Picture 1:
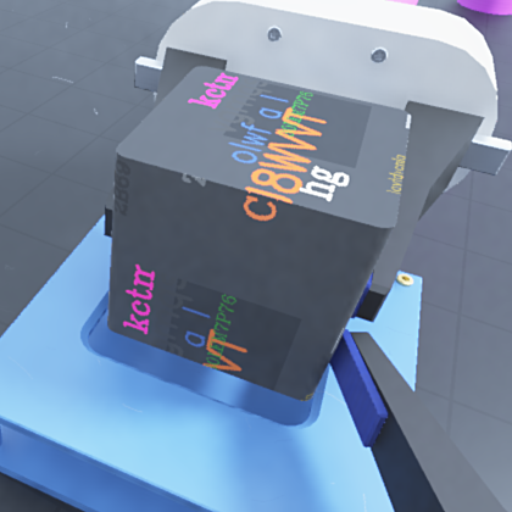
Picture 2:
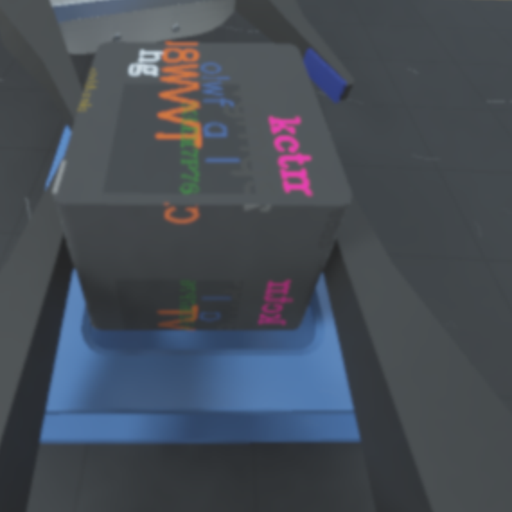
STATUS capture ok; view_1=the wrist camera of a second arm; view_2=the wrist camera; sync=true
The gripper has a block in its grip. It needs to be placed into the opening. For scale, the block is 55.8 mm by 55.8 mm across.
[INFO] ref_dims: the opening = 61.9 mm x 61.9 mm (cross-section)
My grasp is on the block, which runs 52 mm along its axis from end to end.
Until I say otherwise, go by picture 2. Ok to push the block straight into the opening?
Yes. It's lined up and straight, so slide it straight in.
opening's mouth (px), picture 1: (221, 308)
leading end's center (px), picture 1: (231, 297)
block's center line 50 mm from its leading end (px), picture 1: (273, 138)
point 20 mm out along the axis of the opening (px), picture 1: (235, 255)
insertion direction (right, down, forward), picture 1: [-0.06, 0.72, 0.69]
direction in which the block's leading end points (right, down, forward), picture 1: [-0.06, 0.73, 0.68]
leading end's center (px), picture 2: (195, 235)
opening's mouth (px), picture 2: (201, 241)
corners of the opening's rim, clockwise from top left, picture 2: (116, 167), (282, 167), (322, 347), (84, 347)
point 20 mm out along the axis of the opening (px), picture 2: (203, 201)
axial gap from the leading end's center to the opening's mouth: 4.5 mm
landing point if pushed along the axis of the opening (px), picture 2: (195, 243)
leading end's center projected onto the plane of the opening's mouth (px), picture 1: (228, 308)
